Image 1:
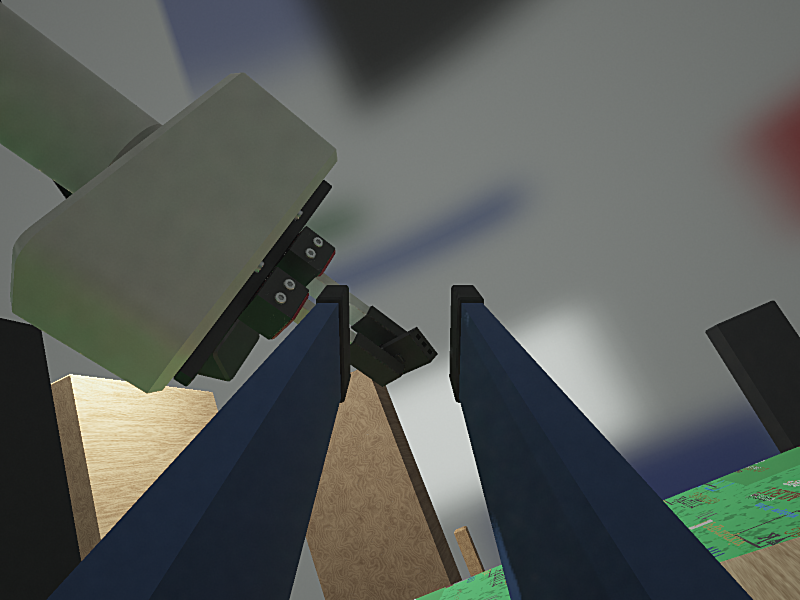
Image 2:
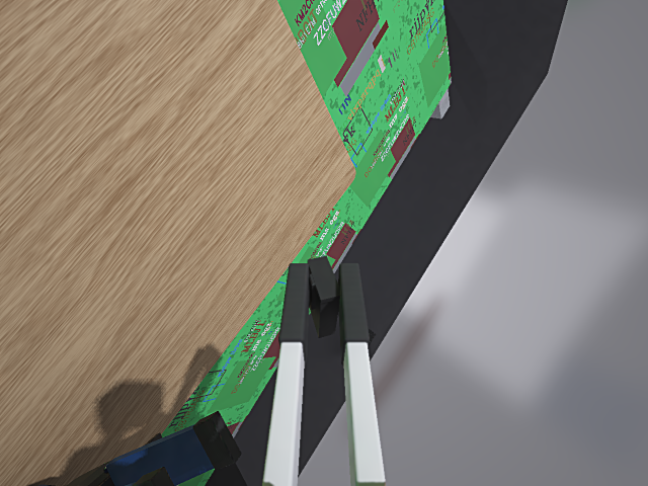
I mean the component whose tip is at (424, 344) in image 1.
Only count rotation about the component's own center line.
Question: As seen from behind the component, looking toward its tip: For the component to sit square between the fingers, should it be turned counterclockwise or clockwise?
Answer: Clockwise
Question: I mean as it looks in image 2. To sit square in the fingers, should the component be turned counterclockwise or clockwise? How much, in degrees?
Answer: Clockwise, 17.1°
